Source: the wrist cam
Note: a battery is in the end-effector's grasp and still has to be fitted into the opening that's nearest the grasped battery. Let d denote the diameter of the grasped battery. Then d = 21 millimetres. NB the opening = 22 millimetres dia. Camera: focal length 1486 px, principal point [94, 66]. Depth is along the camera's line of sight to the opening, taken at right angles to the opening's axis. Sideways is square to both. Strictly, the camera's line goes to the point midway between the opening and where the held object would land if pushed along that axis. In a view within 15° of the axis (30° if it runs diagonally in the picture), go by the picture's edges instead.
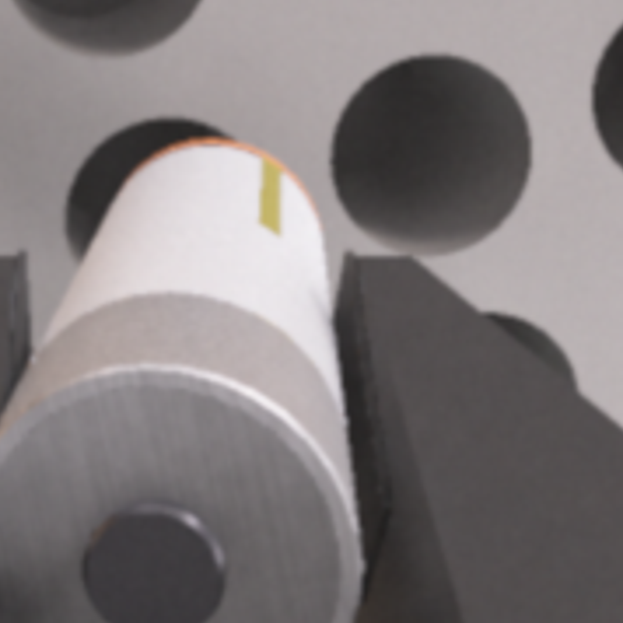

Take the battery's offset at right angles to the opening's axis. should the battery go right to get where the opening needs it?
no

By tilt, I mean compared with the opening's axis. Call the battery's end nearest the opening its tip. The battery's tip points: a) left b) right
b

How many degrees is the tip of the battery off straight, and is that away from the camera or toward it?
6°, away from the camera

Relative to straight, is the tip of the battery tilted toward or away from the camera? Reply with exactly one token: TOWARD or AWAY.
AWAY

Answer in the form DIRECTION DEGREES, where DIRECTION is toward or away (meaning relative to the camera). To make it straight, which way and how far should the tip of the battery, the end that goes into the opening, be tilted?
toward 6
